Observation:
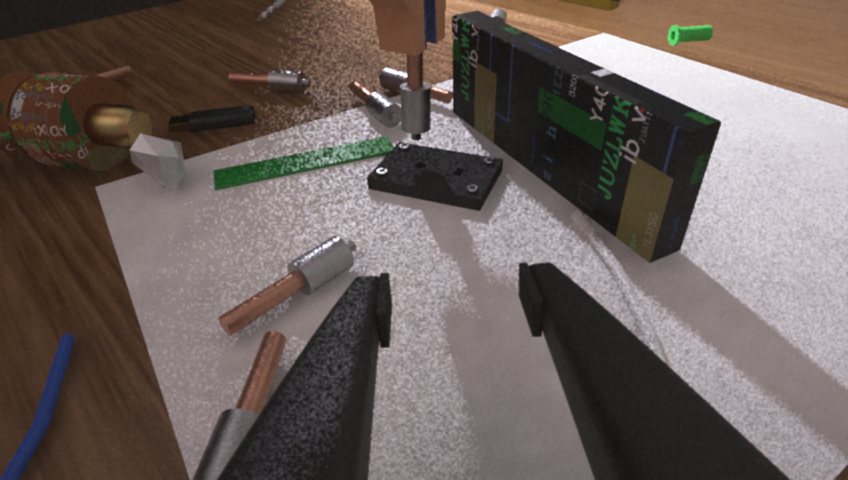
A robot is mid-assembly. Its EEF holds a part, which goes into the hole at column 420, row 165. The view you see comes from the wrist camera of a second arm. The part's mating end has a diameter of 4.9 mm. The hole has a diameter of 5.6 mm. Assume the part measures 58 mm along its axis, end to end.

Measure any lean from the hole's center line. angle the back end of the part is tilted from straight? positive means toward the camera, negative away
-3.8°
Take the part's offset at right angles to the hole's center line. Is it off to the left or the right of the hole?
left
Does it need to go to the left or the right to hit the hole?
right
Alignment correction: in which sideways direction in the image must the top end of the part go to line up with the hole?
Left
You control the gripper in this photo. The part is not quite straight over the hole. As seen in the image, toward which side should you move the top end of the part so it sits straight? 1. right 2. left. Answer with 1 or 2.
2
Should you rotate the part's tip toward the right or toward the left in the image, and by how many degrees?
Toward the right, 1.9°
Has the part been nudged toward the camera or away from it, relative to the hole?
Away from it
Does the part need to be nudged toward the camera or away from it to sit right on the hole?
Toward it
